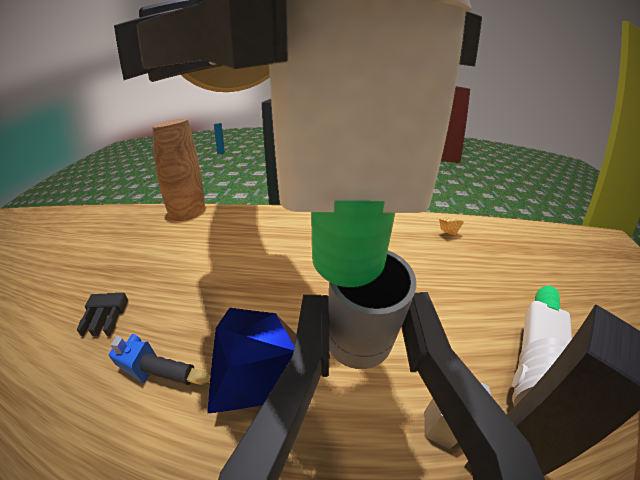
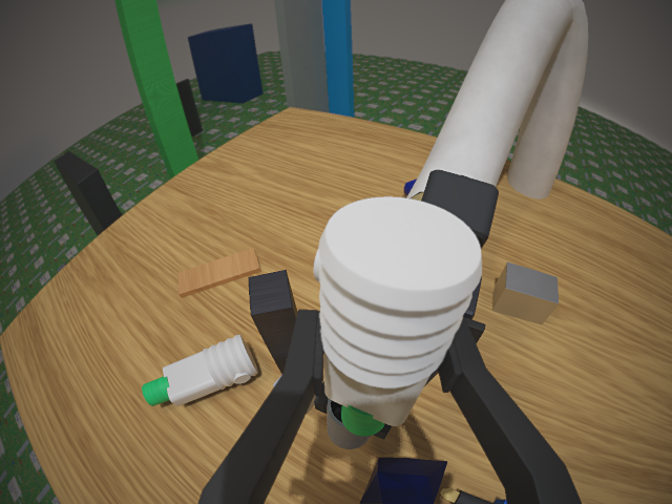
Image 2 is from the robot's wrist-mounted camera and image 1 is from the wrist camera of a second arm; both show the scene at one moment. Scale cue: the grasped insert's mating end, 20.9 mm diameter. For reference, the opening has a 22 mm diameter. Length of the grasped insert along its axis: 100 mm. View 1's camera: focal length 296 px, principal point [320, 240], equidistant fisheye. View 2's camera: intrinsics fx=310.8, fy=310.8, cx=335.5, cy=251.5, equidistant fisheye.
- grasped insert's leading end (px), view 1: [348, 260]
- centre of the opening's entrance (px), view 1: [373, 277]
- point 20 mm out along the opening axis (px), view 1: [383, 222]
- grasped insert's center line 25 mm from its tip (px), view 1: [355, 185]
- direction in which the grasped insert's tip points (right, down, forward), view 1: [0.00, 0.74, 0.67]
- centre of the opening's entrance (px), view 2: [353, 404]
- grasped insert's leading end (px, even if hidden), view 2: [363, 416]
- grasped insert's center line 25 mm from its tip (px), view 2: [369, 393]
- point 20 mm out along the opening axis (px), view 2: [357, 386]
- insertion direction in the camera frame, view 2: [-0.02, 0.79, 0.61]
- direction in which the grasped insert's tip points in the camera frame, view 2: [-0.02, 0.79, 0.61]
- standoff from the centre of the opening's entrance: 2.4 mm
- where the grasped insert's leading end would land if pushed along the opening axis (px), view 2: [363, 418]
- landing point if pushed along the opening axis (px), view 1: [347, 265]

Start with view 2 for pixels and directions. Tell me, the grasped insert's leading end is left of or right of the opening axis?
right

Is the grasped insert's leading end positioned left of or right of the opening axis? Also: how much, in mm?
5.7 mm right

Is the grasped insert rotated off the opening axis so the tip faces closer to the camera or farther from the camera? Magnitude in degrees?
0 deg

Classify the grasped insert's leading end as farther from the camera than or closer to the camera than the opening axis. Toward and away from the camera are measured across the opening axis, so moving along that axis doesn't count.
closer
